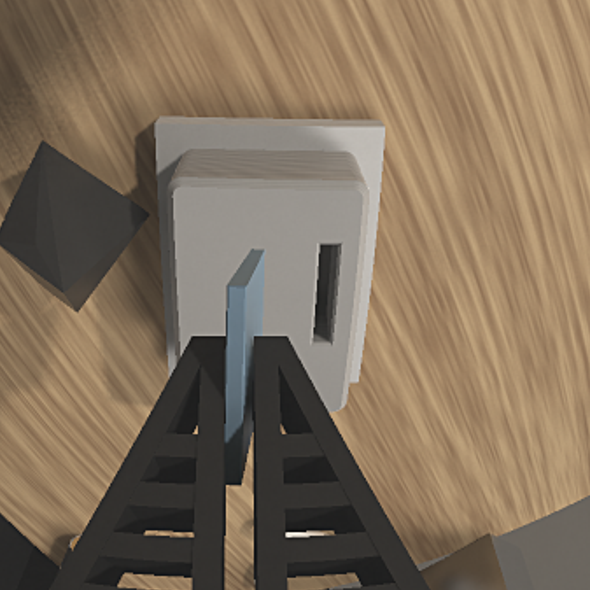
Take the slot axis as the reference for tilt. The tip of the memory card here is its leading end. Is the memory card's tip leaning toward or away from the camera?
It's leaning away from the camera.

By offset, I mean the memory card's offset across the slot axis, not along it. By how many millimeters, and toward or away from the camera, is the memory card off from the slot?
15.6 mm toward the camera.

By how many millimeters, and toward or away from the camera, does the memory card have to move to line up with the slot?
15.6 mm away from the camera.

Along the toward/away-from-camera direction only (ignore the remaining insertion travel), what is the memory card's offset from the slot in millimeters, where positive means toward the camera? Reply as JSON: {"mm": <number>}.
{"mm": 15.6}

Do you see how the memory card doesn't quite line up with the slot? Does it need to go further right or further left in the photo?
It needs to go further right.

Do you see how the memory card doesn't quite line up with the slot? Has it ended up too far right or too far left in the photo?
It's ended up too far left.
